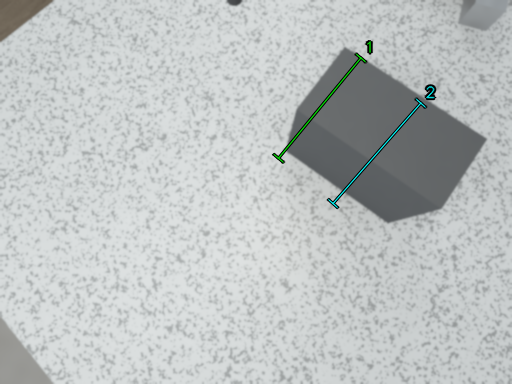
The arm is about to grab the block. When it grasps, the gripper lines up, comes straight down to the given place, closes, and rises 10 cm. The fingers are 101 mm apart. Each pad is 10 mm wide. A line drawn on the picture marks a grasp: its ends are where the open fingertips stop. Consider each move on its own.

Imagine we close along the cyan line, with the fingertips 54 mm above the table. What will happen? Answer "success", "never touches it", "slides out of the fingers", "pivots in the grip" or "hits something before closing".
success

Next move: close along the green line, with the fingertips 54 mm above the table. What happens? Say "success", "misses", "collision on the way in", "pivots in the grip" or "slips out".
success
